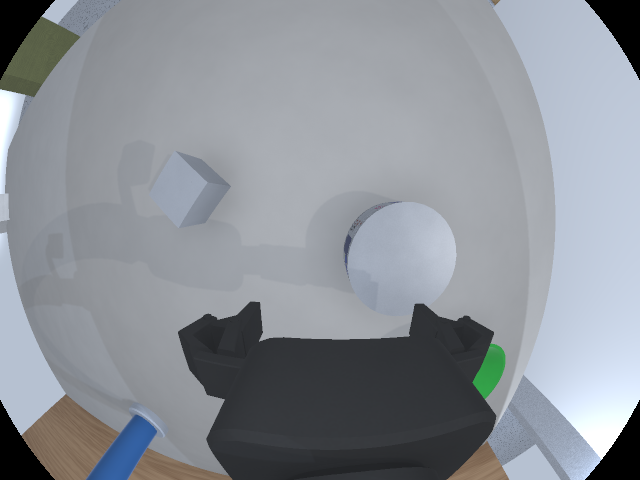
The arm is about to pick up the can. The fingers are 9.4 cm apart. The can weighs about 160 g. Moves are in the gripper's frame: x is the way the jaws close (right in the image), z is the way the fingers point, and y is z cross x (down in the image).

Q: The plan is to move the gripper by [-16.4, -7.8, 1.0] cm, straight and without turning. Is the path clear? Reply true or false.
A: true

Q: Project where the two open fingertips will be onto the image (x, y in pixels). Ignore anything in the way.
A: [99, 202] and [168, 193]

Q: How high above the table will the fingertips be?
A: 5.2 cm

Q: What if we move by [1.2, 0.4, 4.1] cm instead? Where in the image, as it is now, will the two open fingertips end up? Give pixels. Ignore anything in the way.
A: [289, 298] and [406, 298]

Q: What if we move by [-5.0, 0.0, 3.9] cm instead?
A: [216, 289] and [331, 296]

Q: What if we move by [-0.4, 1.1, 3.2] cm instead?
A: [268, 310] and [390, 312]
